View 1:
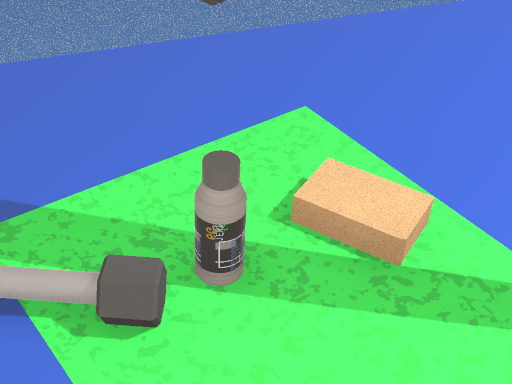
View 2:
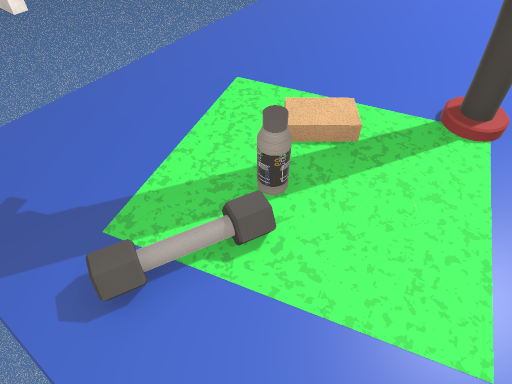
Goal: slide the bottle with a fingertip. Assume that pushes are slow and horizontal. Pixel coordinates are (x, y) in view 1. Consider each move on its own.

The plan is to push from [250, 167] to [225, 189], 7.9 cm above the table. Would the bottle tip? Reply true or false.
true

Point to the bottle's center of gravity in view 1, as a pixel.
[220, 223]

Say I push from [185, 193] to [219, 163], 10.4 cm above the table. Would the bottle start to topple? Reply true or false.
true
